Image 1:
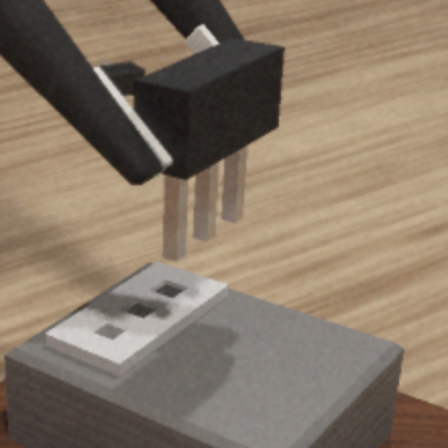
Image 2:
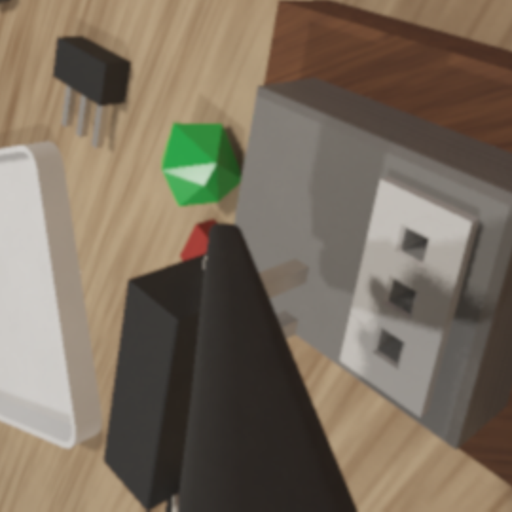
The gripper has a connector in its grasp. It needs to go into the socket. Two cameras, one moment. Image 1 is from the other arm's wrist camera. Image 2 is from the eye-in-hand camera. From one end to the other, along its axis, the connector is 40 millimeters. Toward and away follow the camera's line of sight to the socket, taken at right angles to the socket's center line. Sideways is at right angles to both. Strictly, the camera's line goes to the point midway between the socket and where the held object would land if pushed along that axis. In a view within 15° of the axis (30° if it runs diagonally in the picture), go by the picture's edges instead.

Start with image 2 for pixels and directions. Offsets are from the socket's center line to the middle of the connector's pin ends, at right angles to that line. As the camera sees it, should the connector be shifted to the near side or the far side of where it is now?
the near side
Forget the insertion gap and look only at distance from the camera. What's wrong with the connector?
Too far from the camera.
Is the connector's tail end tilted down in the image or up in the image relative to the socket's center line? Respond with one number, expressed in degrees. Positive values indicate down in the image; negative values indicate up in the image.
0
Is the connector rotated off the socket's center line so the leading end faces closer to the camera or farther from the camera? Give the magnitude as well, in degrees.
0°
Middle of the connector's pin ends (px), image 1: (204, 237)
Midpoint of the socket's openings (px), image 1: (140, 308)
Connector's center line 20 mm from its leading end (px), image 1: (208, 152)
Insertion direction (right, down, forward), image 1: [0.04, 0.89, 0.45]
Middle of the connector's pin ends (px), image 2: (290, 322)
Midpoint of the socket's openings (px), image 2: (400, 297)
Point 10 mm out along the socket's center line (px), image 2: (372, 311)
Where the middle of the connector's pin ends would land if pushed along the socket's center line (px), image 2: (346, 295)
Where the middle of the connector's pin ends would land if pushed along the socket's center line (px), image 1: (200, 312)
